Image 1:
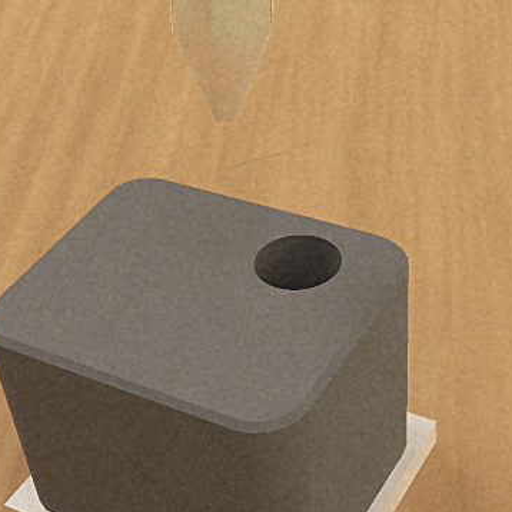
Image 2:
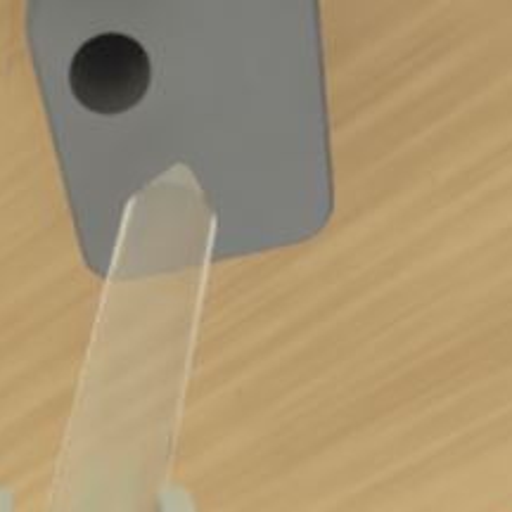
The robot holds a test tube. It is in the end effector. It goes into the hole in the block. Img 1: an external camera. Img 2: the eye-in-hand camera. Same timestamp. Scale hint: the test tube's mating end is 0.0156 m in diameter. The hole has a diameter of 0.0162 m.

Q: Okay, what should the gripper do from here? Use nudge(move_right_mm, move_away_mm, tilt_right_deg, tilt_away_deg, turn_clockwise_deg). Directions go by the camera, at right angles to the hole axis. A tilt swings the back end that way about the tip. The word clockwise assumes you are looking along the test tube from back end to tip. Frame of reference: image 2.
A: nudge(-10.3, -4.6, 13, -5, 0)
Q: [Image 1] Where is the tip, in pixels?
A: (226,118)
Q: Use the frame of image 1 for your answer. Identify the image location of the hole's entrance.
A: (297,261)
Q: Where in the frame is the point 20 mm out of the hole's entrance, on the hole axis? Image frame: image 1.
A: (290,169)
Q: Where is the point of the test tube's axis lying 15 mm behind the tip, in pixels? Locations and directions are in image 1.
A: (222,22)
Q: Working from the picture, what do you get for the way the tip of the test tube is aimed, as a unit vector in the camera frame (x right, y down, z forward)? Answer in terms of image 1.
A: [0.05, 0.86, 0.51]
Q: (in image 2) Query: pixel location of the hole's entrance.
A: (110,74)
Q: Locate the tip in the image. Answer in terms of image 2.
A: (180,173)
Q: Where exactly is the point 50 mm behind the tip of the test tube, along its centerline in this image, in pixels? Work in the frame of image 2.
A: (136,367)
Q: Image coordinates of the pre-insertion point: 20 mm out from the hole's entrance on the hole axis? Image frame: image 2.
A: (114,121)
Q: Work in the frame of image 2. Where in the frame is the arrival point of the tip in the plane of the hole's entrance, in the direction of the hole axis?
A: (165,87)
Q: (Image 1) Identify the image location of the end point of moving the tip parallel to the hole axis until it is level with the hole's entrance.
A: (245,286)
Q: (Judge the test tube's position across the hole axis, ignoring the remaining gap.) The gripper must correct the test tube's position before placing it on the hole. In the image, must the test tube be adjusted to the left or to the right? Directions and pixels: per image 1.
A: To the right
